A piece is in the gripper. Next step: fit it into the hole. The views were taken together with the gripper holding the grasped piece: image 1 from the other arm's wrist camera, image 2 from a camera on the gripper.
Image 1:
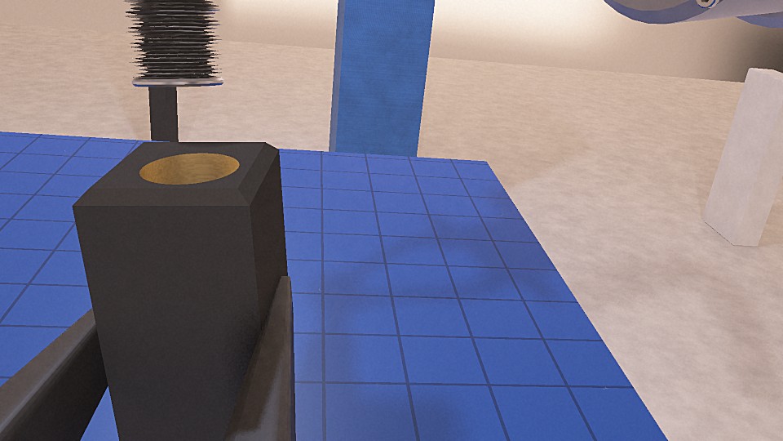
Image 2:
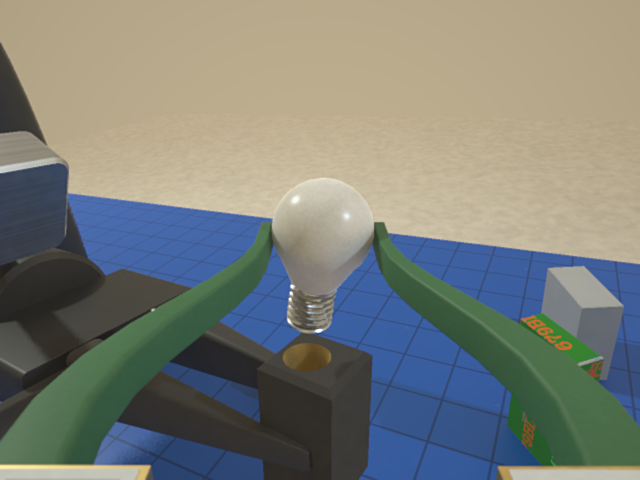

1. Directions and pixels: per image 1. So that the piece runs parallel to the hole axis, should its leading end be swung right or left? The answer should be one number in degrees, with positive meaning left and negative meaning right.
-3
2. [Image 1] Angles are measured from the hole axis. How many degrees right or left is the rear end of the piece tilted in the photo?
3° right.
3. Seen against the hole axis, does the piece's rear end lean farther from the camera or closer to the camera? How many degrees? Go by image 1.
9° farther
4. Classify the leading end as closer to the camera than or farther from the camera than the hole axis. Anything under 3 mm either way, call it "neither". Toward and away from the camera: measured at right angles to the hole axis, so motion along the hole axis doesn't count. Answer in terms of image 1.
neither
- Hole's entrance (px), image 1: (190, 167)
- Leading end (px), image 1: (179, 85)
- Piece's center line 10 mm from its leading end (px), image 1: (173, 16)
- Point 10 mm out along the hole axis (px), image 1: (182, 105)
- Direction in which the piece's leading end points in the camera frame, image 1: [0.01, 0.97, 0.23]
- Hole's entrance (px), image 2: (307, 356)
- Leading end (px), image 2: (308, 320)
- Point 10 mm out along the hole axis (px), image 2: (306, 329)
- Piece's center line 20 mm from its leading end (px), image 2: (317, 264)
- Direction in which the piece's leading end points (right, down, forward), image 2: [-0.14, 0.89, 0.44]
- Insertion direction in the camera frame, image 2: [0.01, 0.93, 0.36]
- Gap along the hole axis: 13 mm
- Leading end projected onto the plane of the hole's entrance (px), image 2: (308, 356)
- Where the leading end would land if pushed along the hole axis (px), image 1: (189, 166)
